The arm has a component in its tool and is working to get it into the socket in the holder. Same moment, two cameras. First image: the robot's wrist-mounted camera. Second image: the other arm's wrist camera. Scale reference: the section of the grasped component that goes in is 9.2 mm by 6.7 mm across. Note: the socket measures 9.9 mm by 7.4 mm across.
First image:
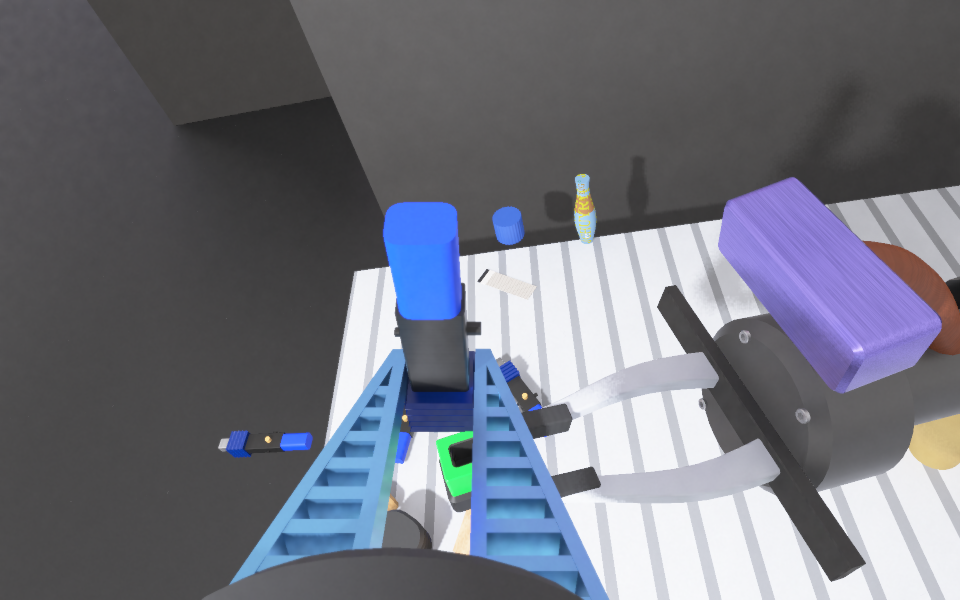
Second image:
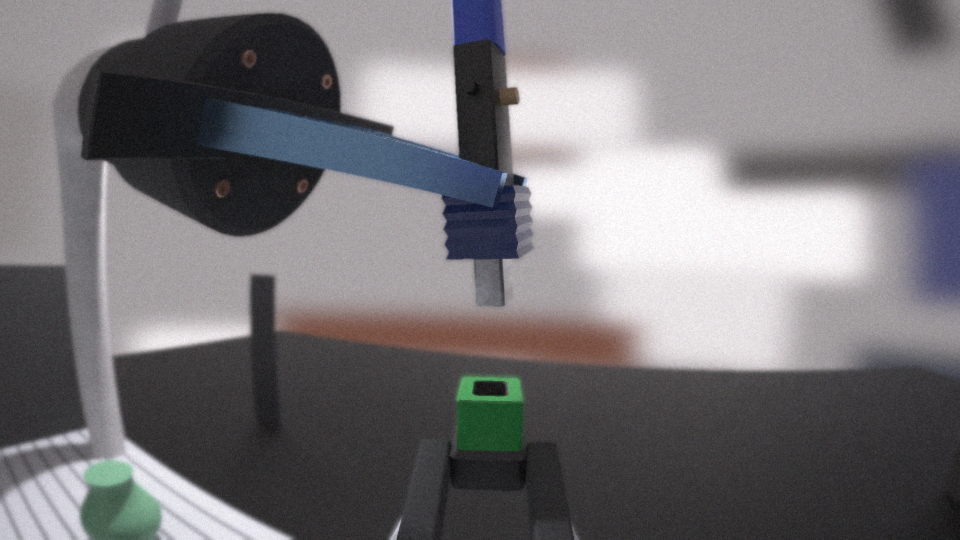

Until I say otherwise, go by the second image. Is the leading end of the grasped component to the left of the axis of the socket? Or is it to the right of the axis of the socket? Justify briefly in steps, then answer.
Tip at (495, 301), socket at (490, 388)
Gap along the axis ≈ 20.2 mm
Pushed straight in, it lands at (493, 384)
Its miss has a component of 2.7 px right
Scale that way ≈ 4.21 px/mm
Offset = 2.7 / 4.21 = 0.6 mm
So: right
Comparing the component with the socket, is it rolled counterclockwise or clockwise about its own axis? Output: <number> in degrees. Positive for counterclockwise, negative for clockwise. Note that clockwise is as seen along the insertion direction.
-16
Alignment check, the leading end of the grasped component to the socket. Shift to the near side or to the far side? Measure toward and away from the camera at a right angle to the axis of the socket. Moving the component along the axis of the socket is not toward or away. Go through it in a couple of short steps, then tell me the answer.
The second image: tip at (495, 301), socket at (490, 388)
The first image: tip at (446, 421), socket at (466, 451)
Let g be the gap along the axis, d the offset away from the second image's camera, and s the offset to the right in the second image
s ≈ 0.6 mm
In the second image it looks 19.8 mm out along the axis: 0.94 g + 0.34 d = 19.8
In the first image it looks -2.5 mm across the axis (right is positive): -1.0 d + 0.05 s = -2.5
Solving: g = 20.1 mm, d = 2.5 mm
So: near side
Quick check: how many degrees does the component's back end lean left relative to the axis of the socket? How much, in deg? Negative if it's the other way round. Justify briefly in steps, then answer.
Tip at (495, 301)
50 mm back along its center line: (482, 85)
If it were straight, that would be at (500, 91)
The difference has a component of 17.3 px left
At about 4.31 px/mm, that's 17.3 / 4.31 = 4.0 mm
Its back end leans asin(4.0 / 50) = 5° that way, so its tip points right
So: 5
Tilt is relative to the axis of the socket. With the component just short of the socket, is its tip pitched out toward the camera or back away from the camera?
Back away from the camera
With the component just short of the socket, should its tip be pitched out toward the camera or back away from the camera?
Out toward the camera
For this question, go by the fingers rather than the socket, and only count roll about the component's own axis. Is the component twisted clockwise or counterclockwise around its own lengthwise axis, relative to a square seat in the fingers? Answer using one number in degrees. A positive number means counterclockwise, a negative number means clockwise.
0
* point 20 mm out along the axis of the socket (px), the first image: (456, 421)
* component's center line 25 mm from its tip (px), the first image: (441, 378)
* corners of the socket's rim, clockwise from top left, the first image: (448, 446), (478, 436), (485, 457), (454, 467)
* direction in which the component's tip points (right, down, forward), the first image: [0.01, 0.60, 0.80]
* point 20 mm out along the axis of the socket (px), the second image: (492, 304)
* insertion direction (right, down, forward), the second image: [-0.02, 1.00, 0.08]
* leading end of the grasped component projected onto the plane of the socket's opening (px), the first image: (458, 452)
